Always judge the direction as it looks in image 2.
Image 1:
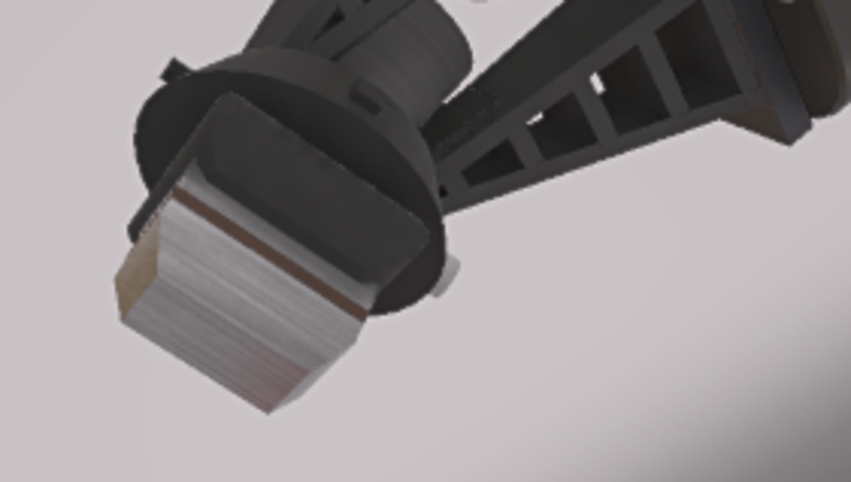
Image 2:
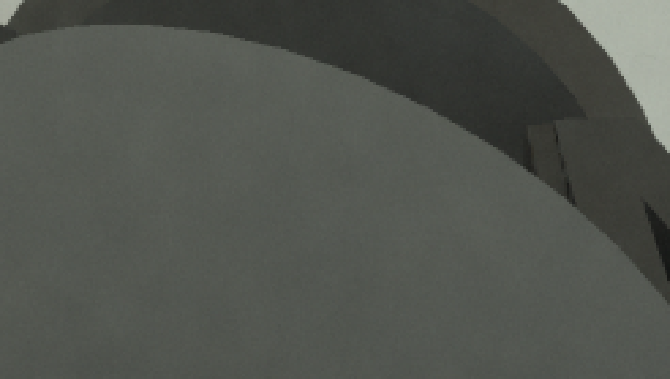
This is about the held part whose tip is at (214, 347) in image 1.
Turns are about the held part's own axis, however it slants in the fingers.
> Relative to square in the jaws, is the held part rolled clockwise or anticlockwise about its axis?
Clockwise
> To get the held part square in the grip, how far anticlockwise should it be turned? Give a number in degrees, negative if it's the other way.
+30
